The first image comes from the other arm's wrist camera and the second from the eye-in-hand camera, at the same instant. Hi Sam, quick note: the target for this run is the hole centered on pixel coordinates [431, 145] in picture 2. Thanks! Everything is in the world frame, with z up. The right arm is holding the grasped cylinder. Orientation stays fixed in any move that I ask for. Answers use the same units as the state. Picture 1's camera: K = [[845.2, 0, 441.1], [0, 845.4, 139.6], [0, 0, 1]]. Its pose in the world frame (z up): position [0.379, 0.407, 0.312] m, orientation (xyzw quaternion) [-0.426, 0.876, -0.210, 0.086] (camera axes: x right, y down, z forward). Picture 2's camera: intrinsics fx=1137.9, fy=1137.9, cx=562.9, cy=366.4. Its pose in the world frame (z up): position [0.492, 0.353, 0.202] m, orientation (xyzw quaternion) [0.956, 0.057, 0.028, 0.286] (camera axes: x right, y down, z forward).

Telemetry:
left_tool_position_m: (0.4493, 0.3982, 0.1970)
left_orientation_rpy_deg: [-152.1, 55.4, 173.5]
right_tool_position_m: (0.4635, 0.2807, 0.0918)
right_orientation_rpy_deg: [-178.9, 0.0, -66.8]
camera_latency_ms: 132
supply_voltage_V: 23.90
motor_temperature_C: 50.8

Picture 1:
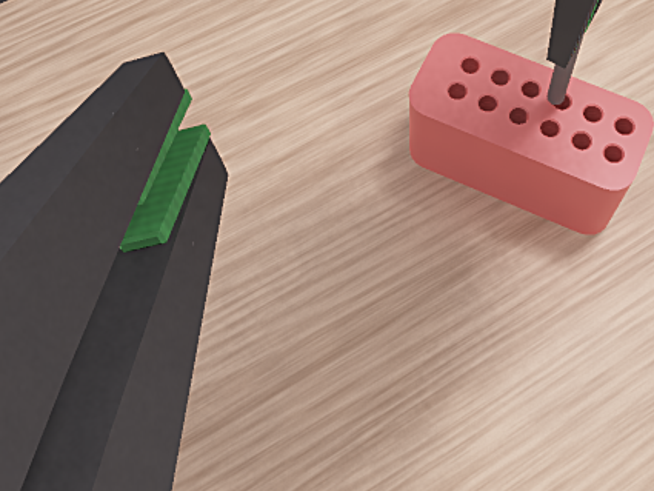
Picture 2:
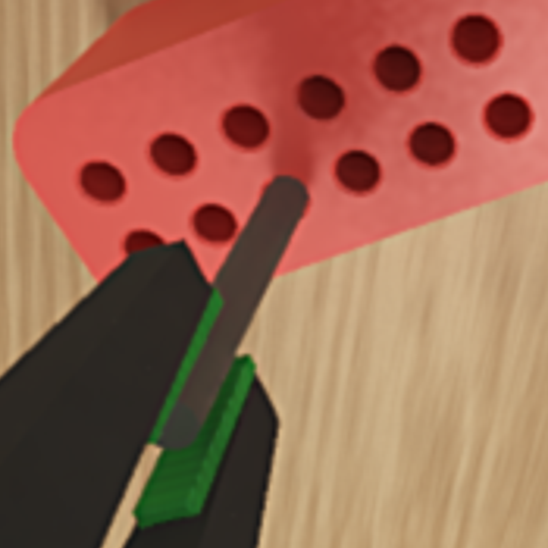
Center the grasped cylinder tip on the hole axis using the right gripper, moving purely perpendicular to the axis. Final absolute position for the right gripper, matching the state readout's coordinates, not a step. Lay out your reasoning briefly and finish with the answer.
Now at (0.4635, 0.2807, 0.0918)
Move by (0.0201, 0.0083, 0.0000)
x: 0.4635 + 0.0201 = 0.4836
y: 0.2807 + 0.0083 = 0.2890
z: 0.0918 + 0.0000 = 0.0918
Answer: (0.4836, 0.2890, 0.0918)
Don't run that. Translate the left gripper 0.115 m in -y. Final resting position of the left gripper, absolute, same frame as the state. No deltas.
(0.4493, 0.2832, 0.1970)
